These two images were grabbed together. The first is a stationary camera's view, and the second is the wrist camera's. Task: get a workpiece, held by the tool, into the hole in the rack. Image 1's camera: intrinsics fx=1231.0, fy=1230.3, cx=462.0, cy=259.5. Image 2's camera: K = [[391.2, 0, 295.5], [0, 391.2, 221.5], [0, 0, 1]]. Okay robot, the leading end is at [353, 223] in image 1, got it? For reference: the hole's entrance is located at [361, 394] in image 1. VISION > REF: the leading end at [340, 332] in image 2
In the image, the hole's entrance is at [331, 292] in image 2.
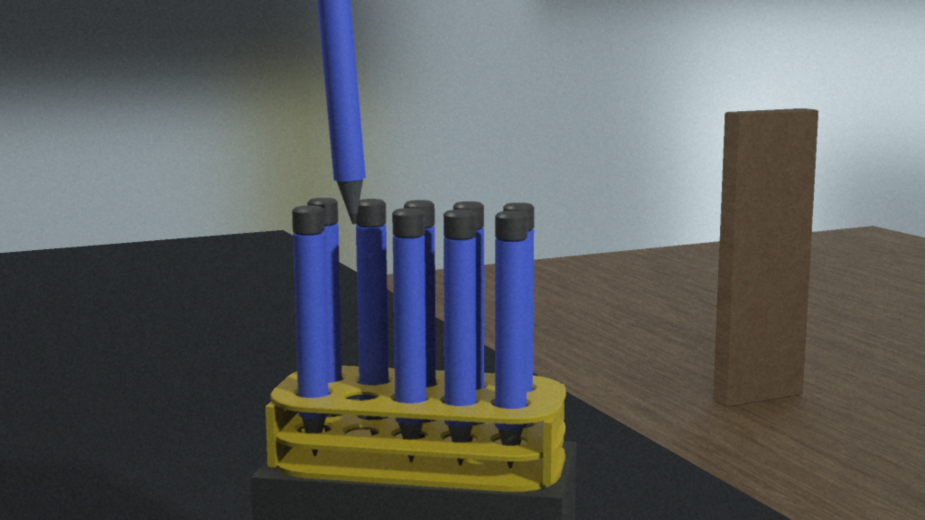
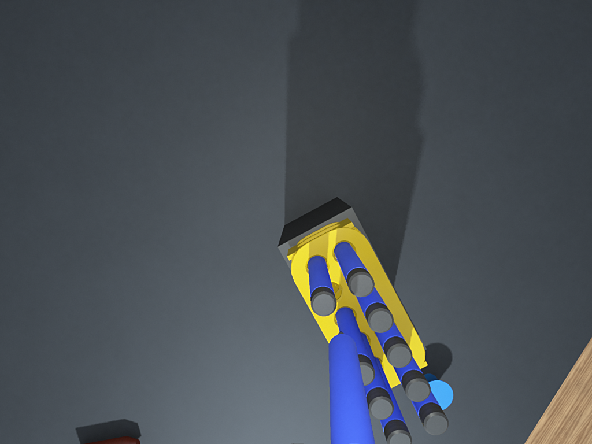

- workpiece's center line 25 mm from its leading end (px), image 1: [347, 158]
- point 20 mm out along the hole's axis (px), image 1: [360, 344]
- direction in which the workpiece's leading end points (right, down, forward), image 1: [0.07, 0.97, 0.23]
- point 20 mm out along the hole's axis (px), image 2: [334, 302]
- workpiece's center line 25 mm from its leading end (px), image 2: [343, 355]
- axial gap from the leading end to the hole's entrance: 67.3 mm
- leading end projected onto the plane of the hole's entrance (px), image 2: [330, 290]
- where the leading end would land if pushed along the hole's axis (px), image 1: [357, 394]

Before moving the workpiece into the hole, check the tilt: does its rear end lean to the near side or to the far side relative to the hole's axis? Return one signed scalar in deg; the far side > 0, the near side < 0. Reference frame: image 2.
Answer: -3

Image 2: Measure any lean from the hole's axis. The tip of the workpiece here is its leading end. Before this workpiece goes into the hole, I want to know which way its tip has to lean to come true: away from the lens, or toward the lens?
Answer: Toward the lens

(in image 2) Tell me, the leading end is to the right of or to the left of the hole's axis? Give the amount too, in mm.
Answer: 0.4 mm left

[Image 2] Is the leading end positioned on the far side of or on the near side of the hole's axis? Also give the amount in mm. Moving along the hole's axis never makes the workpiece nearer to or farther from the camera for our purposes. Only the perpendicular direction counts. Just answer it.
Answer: 1.5 mm to the near side

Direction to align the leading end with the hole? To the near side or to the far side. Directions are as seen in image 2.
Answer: far side
